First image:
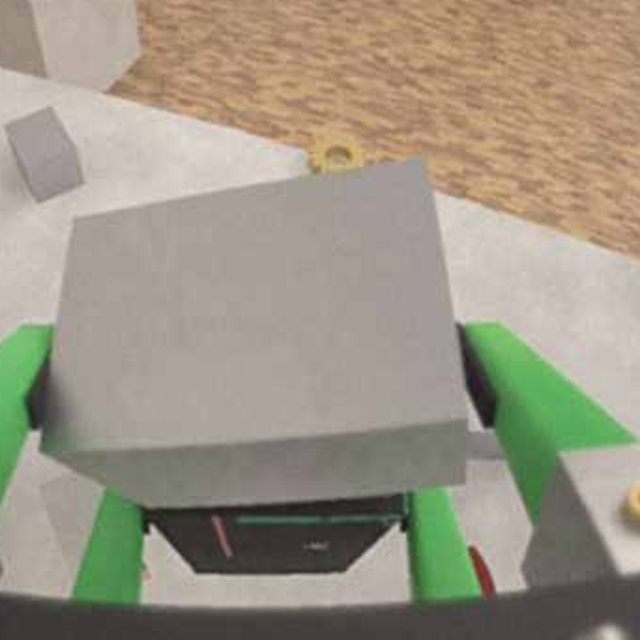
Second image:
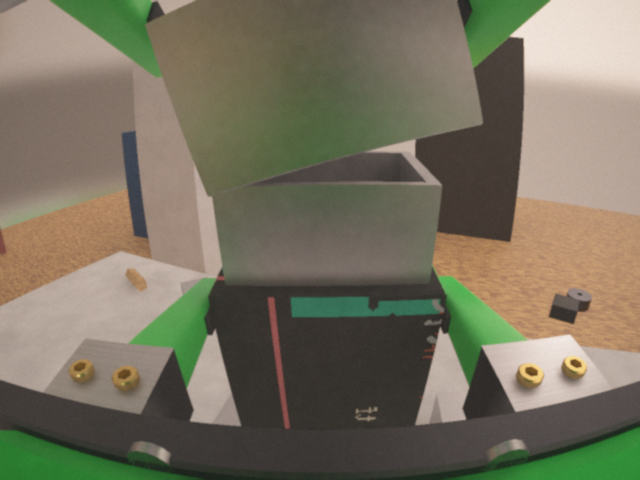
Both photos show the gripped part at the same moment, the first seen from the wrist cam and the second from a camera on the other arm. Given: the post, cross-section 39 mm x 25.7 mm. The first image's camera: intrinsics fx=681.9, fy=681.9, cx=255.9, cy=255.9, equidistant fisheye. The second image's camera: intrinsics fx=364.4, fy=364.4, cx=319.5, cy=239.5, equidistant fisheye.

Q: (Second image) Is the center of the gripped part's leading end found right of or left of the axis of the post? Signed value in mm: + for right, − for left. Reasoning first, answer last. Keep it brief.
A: Leading end at x=340, y=139, post at x=326, y=164
Gap along the axis ≈ 5.8 mm
Pushed straight on, it lands at x=340, y=169
Its miss has a component of 13.7 px right
Scale that way ≈ 5.22 px/mm
Offset = 13.7 / 5.22 = 2.6 mm
=> 2.6
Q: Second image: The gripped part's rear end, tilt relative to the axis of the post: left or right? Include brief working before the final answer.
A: Leading end at x=340, y=139
20 mm back along its center line: x=308, y=34
If it were straight, that would be at x=339, y=29
The difference has a component of 30.5 px left
At about 5.78 px/mm, that's 30.5 / 5.78 = 5.3 mm
Its rear end leans asin(5.3 / 20) = 15° that way, so its leading end points right
=> left
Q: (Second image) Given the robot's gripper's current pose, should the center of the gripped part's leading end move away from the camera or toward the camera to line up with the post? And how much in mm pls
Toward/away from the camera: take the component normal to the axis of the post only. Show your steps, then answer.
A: The second image: leading end at x=340, y=139, post at x=326, y=164
The first image: leading end at x=297, y=396, post at x=277, y=388
Let g be the gap along the axis, d the offset away from the second image's camera, and s the offset to the right in the second image
s ≈ 2.6 mm
In the second image it looks 4.8 mm out along the axis: 0.97 g + 0.25 d = 4.8
In the first image it looks -0.9 mm out along the axis: 0.36 g + 0.93 d + 0.04 s = -0.9
Solving: g = 5.8 mm, d = -3.3 mm
=> away, 3.3 mm
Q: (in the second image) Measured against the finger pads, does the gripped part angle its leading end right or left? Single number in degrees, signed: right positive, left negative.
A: 15
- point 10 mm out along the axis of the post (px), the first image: x=279, y=361
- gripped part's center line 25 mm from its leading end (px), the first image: x=246, y=317
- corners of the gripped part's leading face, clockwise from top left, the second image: x=246, y=154, x=429, y=104, x=483, y=124, x=208, y=198
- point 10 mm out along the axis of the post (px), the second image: x=325, y=114
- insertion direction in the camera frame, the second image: [0.02, 0.90, 0.44]
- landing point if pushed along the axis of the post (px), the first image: x=295, y=410
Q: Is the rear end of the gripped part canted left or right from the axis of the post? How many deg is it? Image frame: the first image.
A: left, 15°
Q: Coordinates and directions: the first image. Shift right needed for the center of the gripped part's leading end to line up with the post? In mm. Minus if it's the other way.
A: -2.9
